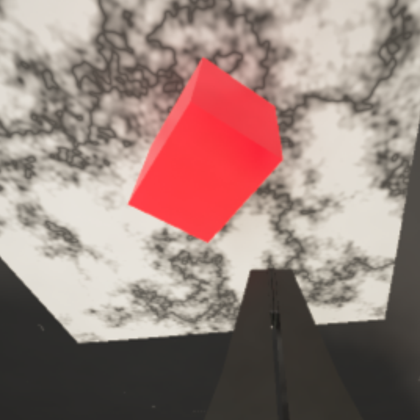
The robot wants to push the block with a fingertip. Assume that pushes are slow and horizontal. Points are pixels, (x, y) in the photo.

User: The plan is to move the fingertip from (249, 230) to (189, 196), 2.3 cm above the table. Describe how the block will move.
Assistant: It slides, and turns clockwise by about 25° (seen from above).
